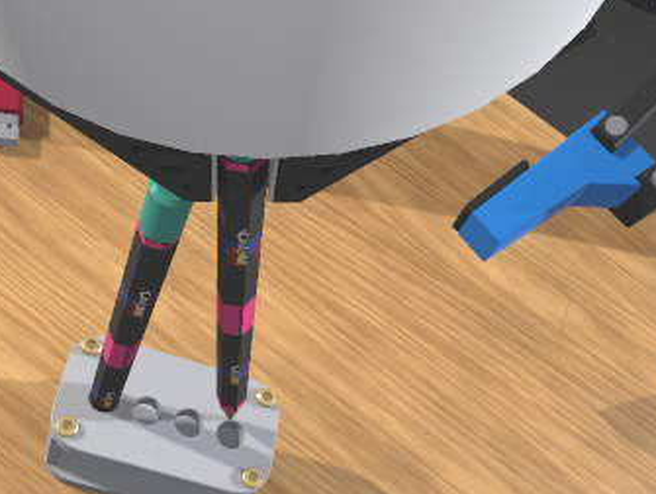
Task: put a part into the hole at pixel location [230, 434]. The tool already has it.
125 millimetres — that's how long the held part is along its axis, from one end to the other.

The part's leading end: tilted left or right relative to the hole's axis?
Right

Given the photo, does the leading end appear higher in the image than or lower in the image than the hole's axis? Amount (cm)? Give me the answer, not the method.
0.5 cm higher

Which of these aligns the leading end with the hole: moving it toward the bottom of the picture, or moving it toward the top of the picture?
Down

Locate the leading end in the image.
x=230, y=418

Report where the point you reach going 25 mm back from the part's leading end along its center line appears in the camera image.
x=232, y=383

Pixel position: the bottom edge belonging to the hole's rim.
x=231, y=448

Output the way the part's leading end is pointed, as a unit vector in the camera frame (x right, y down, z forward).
[0.01, 0.41, 0.91]

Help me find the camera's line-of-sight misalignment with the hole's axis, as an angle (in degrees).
26

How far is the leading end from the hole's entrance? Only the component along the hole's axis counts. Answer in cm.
0.0 cm

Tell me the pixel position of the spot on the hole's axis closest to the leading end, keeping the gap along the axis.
x=231, y=434

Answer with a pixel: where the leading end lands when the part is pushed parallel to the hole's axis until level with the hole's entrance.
x=230, y=419
